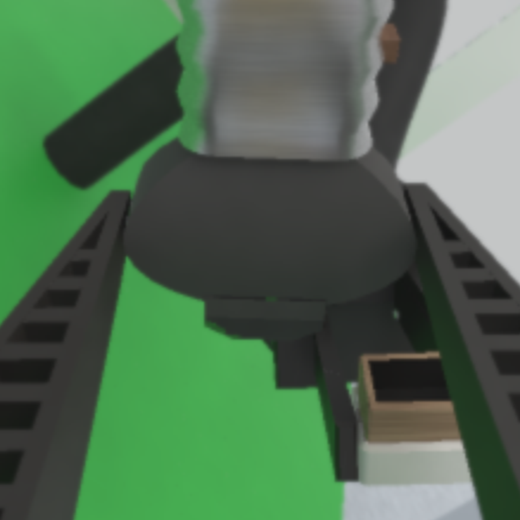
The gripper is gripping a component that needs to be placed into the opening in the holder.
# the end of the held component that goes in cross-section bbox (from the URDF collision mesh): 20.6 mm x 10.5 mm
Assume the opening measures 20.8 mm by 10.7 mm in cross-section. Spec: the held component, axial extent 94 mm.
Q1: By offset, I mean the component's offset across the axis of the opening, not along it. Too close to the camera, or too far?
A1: Too close.
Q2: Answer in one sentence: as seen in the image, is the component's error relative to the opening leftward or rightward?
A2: Its error is leftward.
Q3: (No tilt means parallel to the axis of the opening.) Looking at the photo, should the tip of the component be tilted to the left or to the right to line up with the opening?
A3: To the right.
